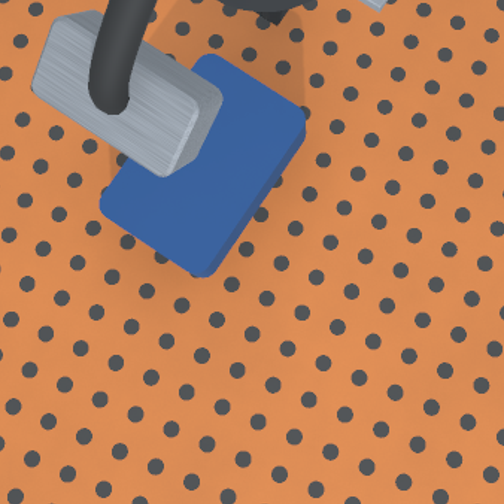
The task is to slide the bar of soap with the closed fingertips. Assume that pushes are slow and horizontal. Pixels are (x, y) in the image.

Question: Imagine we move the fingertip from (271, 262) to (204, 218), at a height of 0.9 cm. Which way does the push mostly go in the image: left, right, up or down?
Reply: left

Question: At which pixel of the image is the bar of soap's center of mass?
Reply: (206, 167)

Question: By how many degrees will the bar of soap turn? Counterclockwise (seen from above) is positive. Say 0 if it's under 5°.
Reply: -17
